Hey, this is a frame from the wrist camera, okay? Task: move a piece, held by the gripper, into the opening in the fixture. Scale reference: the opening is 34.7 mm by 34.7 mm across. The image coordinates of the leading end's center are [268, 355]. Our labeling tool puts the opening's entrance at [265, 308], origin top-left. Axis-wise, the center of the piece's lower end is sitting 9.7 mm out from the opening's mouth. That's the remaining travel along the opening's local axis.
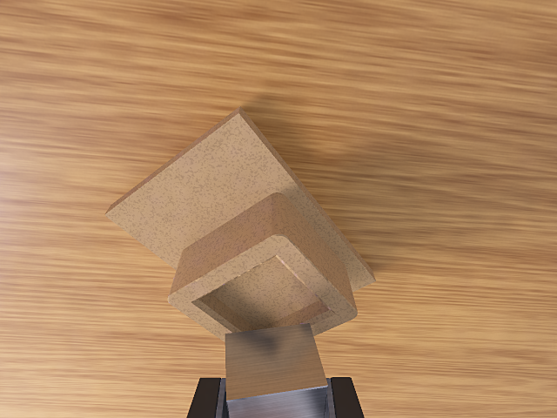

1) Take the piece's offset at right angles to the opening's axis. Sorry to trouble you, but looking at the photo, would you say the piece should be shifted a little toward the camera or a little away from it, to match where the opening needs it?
toward

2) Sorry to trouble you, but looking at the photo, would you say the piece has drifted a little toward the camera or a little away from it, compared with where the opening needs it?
away

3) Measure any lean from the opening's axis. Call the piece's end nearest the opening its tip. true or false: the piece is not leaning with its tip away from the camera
false

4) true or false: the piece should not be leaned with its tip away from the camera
true

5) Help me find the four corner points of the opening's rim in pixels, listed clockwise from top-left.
[197, 302], [275, 259], [330, 313], [257, 346]

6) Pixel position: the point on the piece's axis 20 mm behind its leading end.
[276, 409]

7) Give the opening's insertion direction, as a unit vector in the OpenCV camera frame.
[-0.03, -0.58, 0.82]

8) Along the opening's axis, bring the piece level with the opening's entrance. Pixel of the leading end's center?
[268, 332]
